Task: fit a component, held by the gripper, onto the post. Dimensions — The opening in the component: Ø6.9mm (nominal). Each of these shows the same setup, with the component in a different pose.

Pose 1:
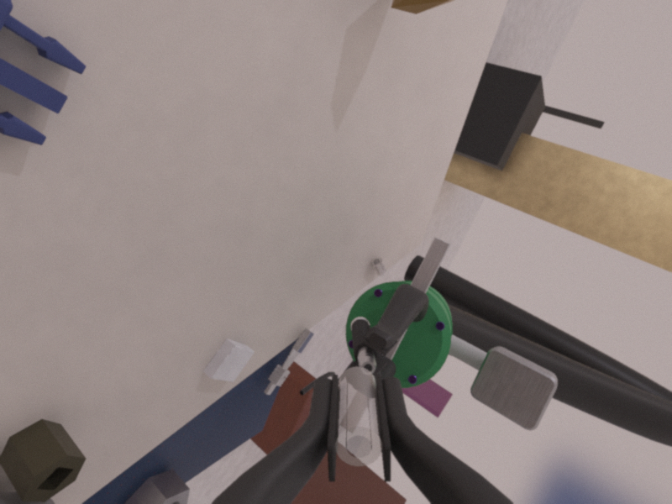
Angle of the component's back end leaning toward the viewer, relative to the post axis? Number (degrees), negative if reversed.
-10
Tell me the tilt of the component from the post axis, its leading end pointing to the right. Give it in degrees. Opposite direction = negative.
3
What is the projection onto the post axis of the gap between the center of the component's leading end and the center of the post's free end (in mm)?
10.0

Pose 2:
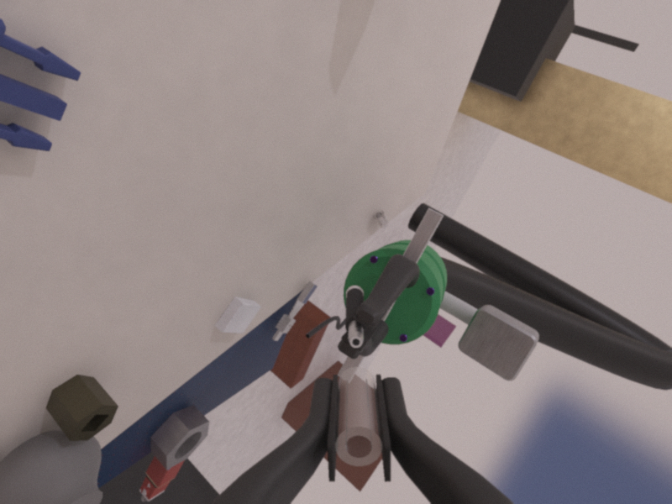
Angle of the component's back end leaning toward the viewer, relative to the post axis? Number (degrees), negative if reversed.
0
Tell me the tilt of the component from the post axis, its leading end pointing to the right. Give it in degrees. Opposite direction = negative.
0
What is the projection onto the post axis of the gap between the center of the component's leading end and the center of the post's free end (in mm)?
28.9
